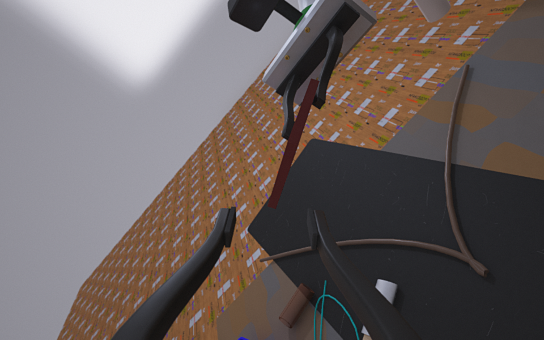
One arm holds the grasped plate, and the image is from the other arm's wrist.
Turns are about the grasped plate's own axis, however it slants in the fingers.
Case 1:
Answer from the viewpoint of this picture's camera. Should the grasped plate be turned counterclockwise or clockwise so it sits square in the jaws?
Clockwise
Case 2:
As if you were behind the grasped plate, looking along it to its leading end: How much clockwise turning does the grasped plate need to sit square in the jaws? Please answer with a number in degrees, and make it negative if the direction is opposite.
-21
